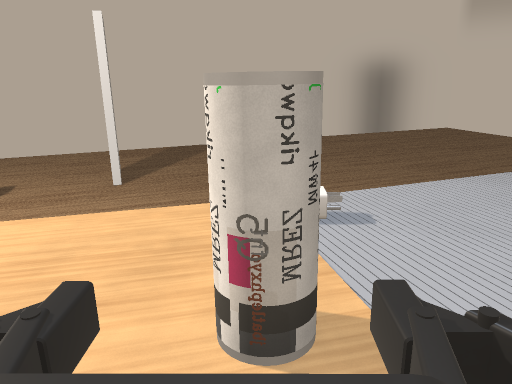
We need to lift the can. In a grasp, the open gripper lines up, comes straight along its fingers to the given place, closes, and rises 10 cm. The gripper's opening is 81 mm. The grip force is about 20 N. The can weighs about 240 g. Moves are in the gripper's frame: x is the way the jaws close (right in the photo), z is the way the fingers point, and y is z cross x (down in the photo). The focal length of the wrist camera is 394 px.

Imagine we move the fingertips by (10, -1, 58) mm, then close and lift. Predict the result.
It slips out as the fingers close.

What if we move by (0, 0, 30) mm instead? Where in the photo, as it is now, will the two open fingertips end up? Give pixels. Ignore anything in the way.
(130, 261) and (349, 260)

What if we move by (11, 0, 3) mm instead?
(137, 301) and (405, 299)

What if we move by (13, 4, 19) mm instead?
(158, 285) and (394, 284)

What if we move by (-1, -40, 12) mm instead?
(94, 167) and (366, 164)

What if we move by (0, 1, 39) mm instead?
(137, 254) and (344, 253)
